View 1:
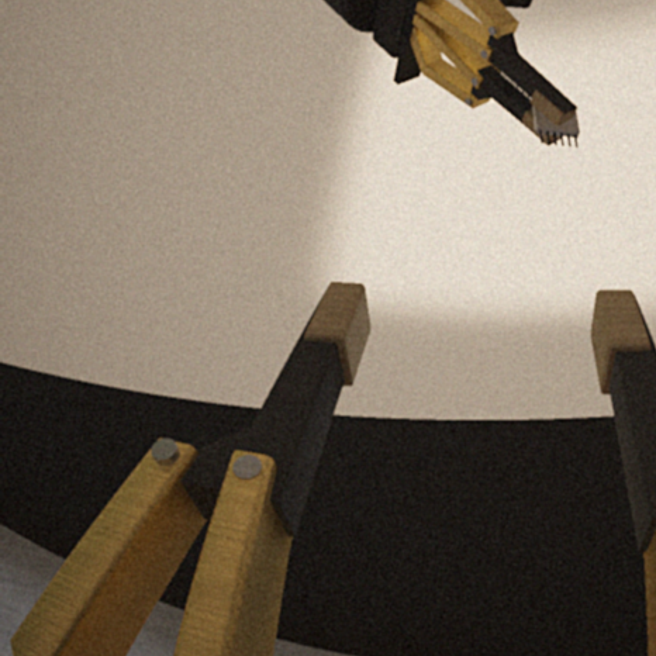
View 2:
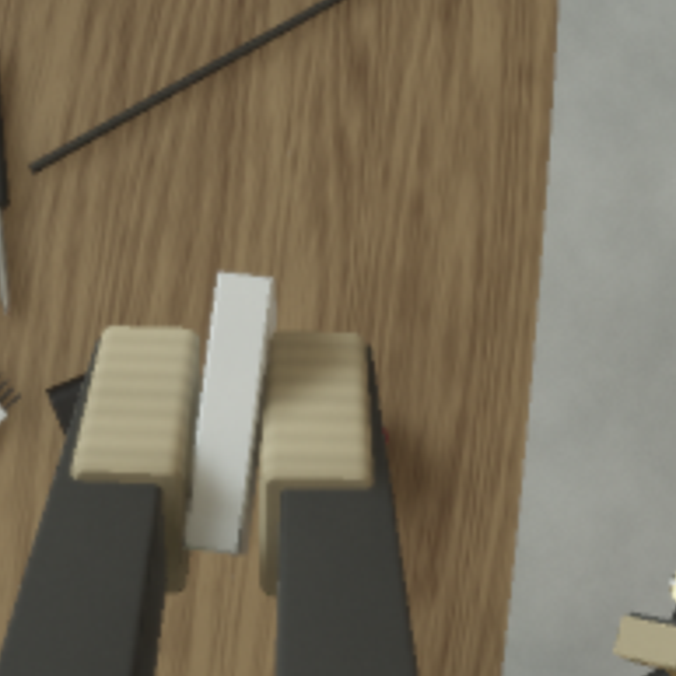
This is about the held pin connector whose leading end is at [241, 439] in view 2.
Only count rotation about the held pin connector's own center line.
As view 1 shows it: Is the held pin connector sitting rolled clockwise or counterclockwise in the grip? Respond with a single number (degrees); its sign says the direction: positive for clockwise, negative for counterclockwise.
-5.6
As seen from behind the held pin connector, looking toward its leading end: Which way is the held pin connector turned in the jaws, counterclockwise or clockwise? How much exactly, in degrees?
clockwise, 5.6 deg
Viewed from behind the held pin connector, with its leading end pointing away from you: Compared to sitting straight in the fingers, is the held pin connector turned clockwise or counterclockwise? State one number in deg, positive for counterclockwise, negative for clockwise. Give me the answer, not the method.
-5.6
